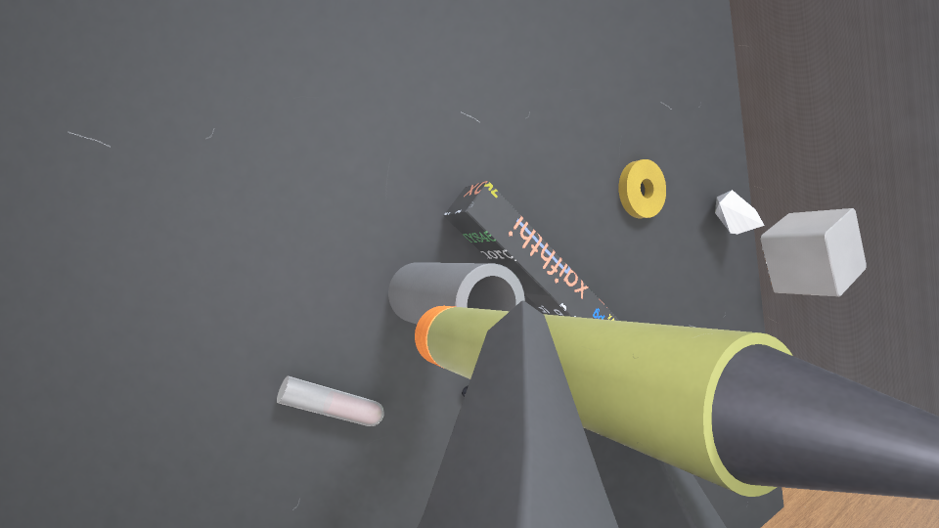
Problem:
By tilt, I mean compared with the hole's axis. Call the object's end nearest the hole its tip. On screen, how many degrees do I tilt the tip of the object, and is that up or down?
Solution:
2.1°, up
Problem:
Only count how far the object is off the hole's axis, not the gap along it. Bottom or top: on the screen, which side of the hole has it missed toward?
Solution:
bottom
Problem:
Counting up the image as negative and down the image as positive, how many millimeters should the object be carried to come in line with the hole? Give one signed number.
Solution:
-13.4 mm
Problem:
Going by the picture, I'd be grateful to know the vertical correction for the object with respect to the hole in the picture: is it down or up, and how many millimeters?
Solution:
Up, 13.4 mm
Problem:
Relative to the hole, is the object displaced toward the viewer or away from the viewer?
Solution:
Toward the viewer
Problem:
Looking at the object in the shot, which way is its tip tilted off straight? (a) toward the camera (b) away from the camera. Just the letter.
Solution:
b
